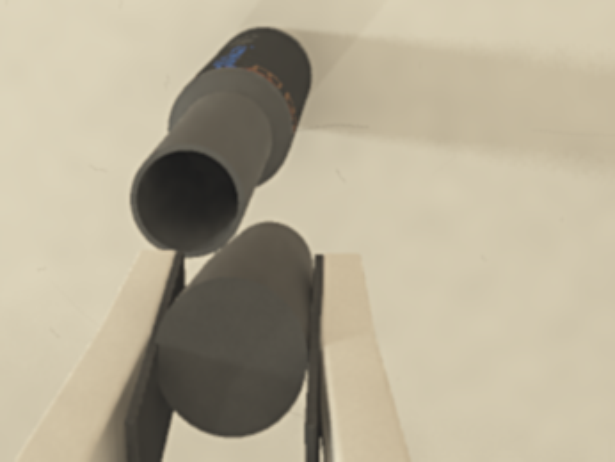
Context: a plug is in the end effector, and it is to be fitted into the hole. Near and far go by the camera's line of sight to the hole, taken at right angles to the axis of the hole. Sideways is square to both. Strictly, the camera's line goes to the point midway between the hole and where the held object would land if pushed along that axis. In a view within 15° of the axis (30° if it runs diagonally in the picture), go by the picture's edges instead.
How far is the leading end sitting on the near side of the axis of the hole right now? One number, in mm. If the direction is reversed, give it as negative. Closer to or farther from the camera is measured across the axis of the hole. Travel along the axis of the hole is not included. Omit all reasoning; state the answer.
-0.2
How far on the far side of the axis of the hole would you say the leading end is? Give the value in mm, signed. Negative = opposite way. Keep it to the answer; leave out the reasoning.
+0.2
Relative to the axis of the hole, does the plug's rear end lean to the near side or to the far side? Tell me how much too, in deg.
7° to the near side
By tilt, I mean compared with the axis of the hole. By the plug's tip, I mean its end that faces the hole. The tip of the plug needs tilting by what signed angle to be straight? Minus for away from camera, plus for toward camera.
+7°
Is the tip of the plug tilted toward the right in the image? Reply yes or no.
yes
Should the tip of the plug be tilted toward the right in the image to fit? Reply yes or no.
no
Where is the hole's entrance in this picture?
(187, 201)
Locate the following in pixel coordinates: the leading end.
(269, 266)
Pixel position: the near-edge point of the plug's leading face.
(287, 225)
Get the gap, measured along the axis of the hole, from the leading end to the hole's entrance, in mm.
11.3
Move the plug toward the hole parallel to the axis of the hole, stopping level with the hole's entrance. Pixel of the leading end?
(276, 242)
